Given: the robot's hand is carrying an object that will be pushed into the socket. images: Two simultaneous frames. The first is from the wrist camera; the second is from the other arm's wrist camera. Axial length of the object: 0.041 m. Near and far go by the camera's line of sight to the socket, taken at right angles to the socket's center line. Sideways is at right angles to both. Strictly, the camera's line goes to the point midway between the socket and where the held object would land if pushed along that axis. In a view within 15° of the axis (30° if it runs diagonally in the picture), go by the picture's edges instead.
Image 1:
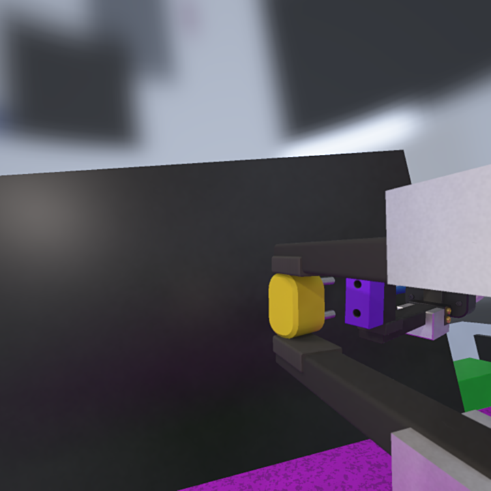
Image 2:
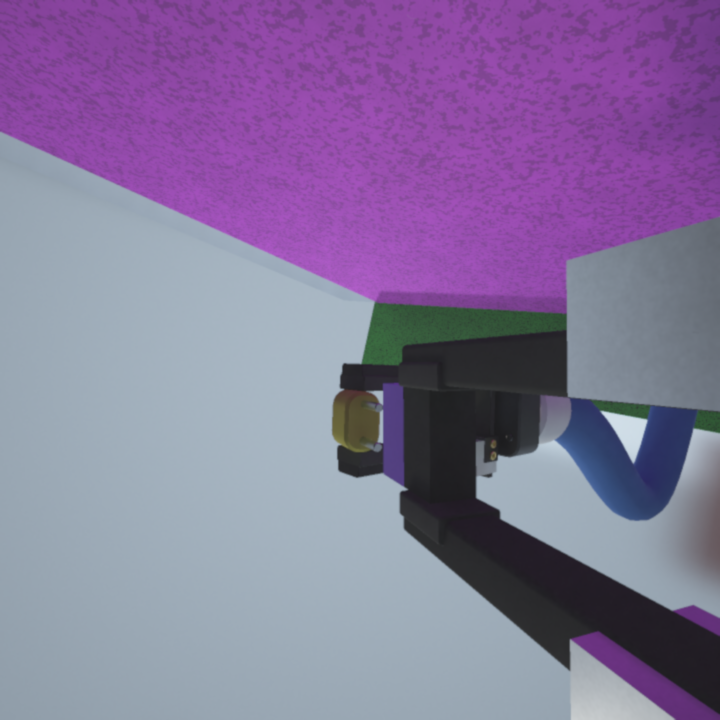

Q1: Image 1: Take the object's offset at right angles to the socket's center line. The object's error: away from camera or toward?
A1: Toward the camera.
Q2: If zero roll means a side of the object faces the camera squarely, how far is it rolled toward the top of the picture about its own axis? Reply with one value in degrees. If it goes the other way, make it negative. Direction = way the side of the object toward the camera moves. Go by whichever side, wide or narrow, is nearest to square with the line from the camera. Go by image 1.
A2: -14
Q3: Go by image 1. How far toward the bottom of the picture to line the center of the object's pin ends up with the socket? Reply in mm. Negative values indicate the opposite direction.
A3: +3.7
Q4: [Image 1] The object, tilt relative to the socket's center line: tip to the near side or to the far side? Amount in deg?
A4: 3 deg to the near side
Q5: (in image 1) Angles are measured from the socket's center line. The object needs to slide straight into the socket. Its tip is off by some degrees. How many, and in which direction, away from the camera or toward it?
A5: 3 degrees, toward the camera.
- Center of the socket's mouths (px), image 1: (357, 298)
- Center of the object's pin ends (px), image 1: (332, 297)
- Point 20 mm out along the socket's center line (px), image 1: (340, 302)
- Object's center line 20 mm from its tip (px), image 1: (309, 300)
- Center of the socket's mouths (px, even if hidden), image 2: (402, 427)
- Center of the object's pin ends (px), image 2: (378, 427)
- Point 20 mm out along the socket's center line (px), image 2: (383, 421)
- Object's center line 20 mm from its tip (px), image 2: (362, 421)
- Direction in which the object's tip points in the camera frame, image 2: [0.38, 0.00, -0.92]
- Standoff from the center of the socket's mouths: 33.2 mm
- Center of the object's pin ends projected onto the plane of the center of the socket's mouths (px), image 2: (408, 439)
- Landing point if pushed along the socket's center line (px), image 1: (361, 291)
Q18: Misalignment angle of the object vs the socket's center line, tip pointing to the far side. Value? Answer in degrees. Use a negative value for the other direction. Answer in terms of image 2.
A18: +3
